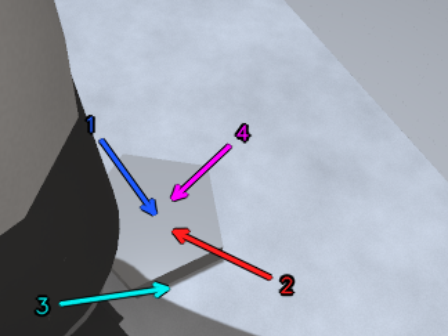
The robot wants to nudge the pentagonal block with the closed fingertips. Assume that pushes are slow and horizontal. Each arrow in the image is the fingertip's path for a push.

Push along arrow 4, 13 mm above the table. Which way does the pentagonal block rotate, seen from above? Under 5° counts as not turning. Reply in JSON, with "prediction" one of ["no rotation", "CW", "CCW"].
{"prediction": "no rotation"}
